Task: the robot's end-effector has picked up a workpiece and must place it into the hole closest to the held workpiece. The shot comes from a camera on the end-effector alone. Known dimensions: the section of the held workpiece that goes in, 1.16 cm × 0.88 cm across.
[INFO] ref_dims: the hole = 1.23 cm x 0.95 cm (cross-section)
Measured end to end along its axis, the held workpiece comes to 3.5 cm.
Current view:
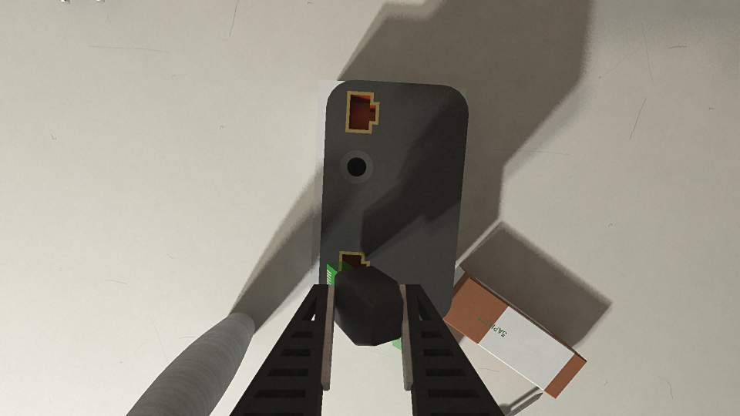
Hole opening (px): (351, 270)
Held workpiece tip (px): (335, 277)
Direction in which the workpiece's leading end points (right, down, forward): [-0.49, -0.18, 0.85]
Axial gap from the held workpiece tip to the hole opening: 9 mm
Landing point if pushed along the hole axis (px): (337, 269)
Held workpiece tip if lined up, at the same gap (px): (349, 278)
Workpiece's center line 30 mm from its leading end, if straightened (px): (325, 311)

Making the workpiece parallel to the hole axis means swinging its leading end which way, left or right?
Right

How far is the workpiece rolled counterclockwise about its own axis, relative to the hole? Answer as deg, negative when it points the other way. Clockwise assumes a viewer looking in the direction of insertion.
3

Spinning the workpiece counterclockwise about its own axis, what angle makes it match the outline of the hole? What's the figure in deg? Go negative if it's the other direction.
-3

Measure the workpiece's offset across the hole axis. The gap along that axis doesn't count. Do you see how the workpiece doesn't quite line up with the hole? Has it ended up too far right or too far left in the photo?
It's ended up too far left.

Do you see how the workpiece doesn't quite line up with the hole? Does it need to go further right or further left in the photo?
It needs to go further right.
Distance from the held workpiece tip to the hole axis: 5 mm
